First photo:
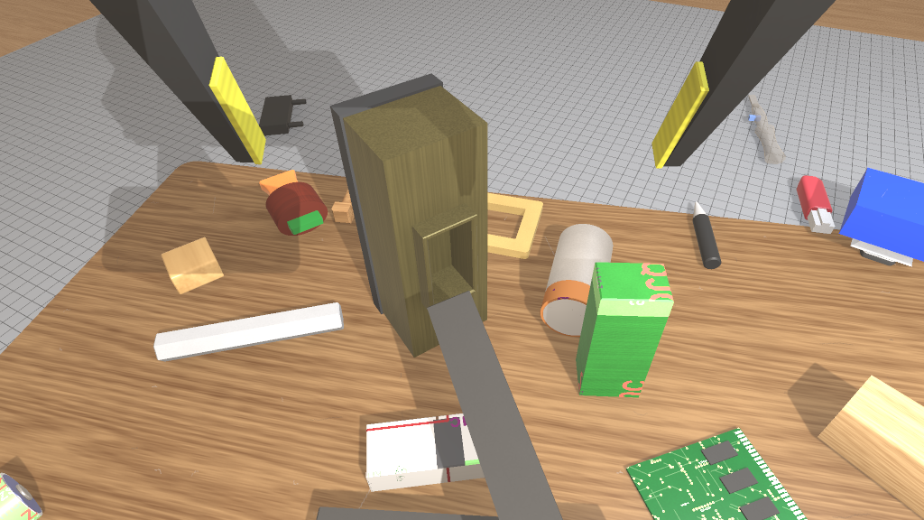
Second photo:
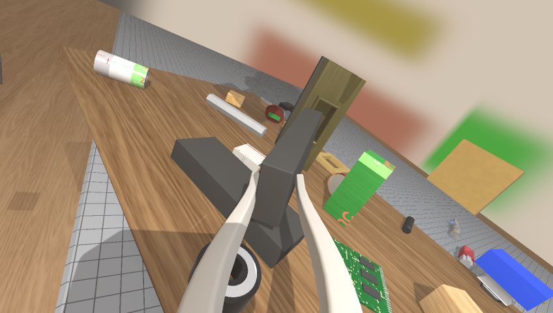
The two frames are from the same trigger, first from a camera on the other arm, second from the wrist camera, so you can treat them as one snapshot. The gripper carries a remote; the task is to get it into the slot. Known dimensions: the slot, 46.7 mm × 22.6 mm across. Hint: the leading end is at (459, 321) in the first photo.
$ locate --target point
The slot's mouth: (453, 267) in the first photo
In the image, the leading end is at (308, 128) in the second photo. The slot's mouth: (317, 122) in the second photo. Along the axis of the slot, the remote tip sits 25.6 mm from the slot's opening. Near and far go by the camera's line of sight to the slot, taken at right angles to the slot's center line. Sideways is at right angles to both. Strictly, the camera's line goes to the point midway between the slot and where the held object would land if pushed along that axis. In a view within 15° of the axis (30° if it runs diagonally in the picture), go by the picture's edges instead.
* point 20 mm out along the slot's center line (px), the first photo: (476, 294)
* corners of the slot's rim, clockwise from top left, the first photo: (428, 240), (472, 221), (474, 290), (435, 309)
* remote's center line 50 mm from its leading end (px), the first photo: (498, 426)
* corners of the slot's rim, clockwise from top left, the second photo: (320, 100), (337, 109), (315, 142), (299, 134)
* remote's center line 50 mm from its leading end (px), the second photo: (298, 146)
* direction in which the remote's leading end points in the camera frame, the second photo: [0.30, -0.43, 0.85]
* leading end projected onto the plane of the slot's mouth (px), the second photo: (306, 121)
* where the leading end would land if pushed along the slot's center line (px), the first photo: (430, 285)
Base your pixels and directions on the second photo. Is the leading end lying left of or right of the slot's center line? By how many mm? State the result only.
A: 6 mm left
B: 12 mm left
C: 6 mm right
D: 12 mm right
B
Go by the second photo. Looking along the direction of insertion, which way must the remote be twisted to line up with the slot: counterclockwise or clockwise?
clockwise
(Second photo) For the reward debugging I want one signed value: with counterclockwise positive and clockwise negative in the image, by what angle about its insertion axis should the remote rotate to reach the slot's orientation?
-14°
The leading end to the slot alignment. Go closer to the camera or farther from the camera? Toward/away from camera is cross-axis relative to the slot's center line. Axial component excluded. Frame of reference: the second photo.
farther
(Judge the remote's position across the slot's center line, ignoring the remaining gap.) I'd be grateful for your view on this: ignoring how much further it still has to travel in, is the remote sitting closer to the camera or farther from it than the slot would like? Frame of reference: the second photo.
closer
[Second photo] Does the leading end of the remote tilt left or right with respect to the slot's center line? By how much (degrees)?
right, 14°
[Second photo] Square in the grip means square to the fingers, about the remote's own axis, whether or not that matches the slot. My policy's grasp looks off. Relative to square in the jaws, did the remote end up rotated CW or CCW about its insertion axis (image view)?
CW
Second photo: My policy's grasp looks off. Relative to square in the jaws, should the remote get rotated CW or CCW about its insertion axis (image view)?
CCW
